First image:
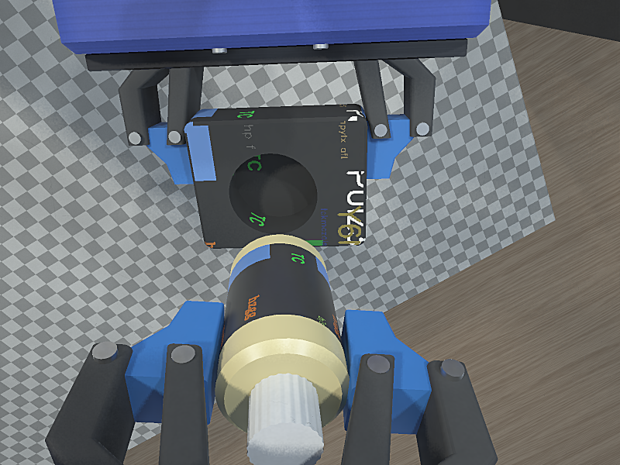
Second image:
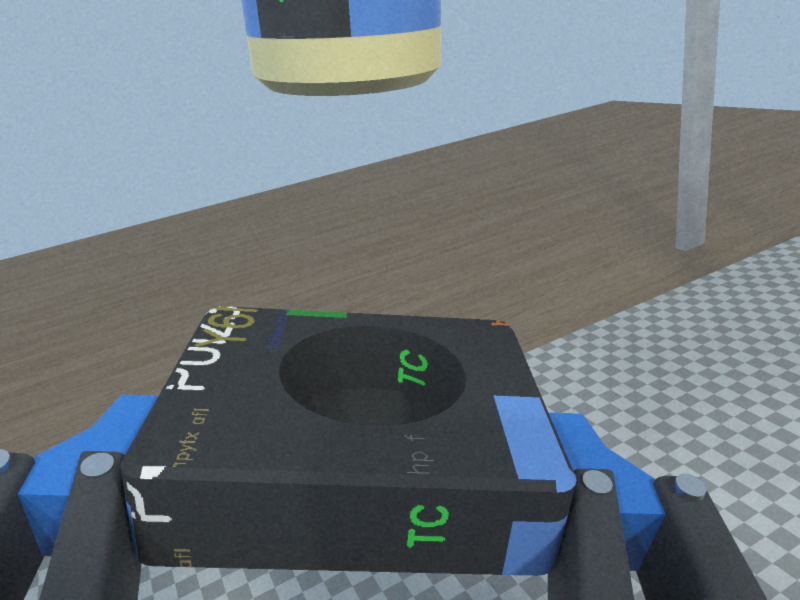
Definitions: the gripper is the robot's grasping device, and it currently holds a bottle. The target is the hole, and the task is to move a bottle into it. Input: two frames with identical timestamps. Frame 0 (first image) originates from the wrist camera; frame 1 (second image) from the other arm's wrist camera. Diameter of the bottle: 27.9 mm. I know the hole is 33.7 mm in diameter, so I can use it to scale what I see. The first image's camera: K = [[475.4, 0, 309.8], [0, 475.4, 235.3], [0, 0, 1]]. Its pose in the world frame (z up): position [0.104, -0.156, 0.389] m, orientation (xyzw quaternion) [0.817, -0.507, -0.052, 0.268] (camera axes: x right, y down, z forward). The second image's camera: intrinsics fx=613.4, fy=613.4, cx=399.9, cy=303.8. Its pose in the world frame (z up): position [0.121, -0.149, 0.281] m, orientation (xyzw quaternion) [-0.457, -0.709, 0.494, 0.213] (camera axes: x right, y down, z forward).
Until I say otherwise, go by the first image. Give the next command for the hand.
Swing the bottle's rear end 5.7° left and 4.3° away from the camera, pivoting on its leading end. Shift the bottle 0.68 cm left. Then push it straight in.
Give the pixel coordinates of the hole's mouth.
[273, 195]
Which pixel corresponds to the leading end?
[278, 273]
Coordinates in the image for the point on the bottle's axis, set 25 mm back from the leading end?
[280, 326]
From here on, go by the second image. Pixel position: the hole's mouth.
[373, 369]
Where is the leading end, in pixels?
[348, 81]
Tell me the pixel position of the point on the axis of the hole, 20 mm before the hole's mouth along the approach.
[380, 267]
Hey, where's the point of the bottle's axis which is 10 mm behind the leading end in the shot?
[343, 8]
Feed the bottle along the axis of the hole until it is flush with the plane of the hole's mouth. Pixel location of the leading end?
[338, 360]
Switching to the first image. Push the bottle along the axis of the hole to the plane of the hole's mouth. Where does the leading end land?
[290, 201]
